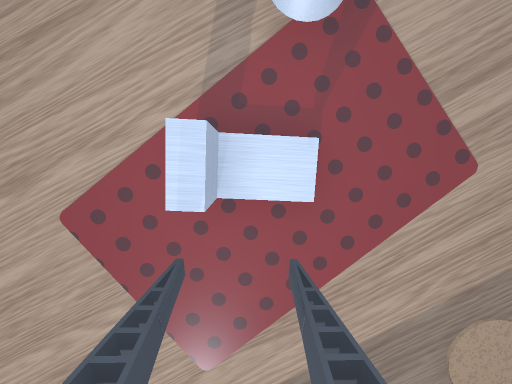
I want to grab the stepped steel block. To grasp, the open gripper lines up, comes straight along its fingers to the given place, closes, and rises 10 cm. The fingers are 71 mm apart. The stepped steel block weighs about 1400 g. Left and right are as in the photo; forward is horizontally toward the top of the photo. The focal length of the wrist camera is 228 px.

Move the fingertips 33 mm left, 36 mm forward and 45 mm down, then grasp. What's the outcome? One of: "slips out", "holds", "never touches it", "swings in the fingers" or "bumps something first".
slips out

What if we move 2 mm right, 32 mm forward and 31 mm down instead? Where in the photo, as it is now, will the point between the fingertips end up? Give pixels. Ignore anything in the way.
(241, 210)

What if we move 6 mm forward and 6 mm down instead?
(237, 254)
